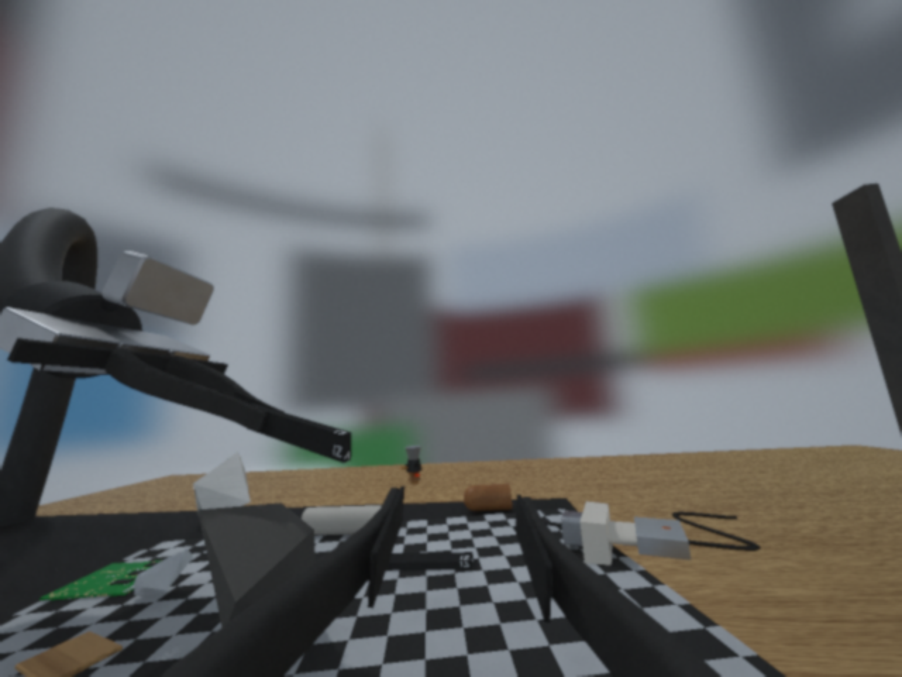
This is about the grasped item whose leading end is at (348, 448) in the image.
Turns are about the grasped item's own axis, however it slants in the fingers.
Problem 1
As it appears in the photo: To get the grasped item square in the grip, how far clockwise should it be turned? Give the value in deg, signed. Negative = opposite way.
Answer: 15
